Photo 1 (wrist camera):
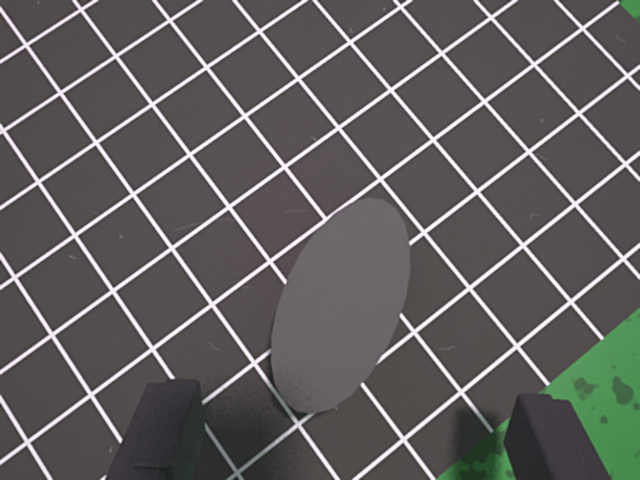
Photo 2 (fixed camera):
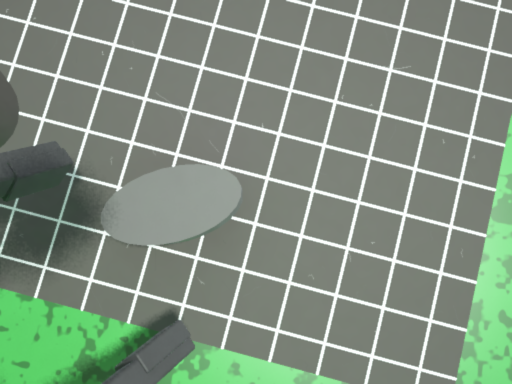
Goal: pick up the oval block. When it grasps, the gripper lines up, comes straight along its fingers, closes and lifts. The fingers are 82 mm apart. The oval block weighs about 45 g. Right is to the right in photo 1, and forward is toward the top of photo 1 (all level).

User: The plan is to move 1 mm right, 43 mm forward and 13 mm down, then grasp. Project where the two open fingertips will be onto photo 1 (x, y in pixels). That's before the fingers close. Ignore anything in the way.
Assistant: (221, 255) and (487, 266)

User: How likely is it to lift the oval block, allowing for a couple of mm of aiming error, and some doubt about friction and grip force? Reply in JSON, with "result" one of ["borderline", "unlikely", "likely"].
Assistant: {"result": "borderline"}

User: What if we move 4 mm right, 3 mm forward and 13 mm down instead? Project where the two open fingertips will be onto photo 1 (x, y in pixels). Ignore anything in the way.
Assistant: (228, 388) and (506, 399)

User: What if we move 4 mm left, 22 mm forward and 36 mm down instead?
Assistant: (219, 323) and (454, 332)
